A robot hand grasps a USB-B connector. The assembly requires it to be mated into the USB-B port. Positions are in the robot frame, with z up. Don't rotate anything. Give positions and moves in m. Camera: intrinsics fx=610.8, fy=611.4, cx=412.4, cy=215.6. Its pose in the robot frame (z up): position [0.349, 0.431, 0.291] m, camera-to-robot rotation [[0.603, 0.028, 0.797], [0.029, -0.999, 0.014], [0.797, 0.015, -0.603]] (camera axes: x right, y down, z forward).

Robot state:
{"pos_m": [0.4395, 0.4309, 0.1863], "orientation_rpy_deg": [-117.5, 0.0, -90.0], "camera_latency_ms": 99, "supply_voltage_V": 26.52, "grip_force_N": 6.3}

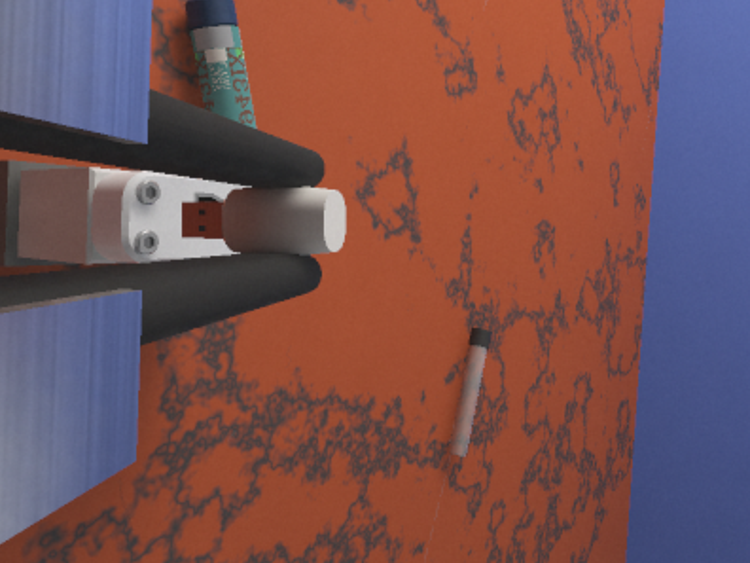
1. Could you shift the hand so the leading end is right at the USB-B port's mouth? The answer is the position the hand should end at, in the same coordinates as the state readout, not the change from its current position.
[0.4565, 0.4329, 0.1679]
